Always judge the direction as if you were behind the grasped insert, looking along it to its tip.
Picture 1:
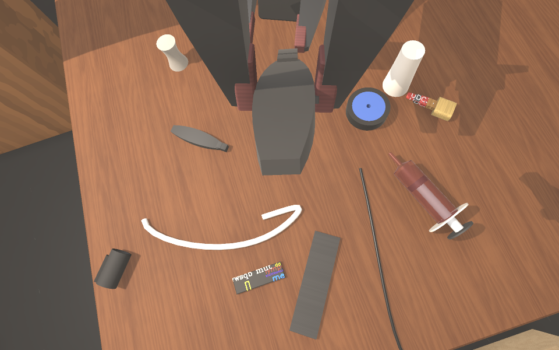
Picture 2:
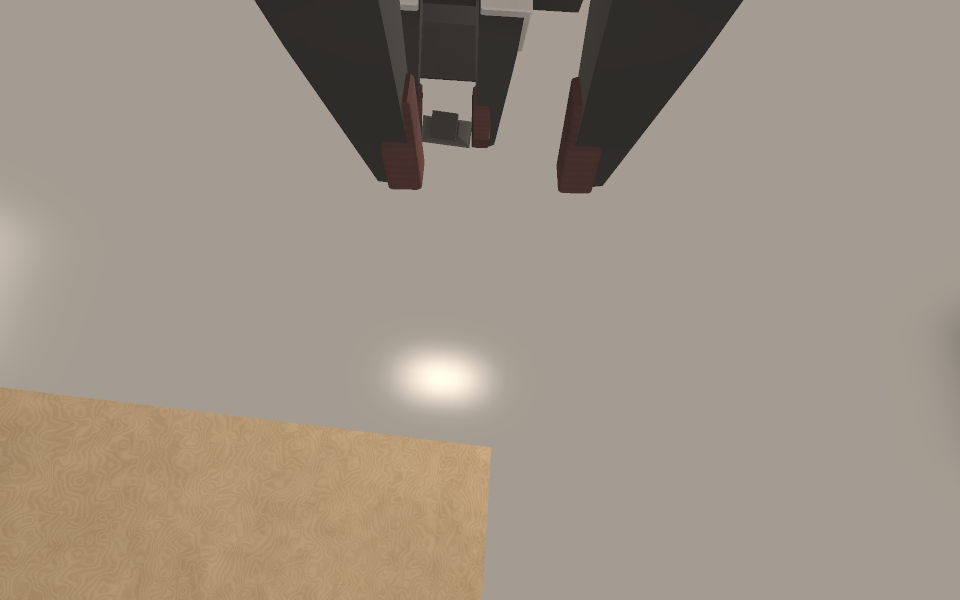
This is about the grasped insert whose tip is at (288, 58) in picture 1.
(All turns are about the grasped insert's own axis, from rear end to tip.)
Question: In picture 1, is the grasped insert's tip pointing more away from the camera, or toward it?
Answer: Away
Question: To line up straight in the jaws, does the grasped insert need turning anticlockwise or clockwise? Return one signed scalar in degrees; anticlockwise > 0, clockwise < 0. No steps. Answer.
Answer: -5
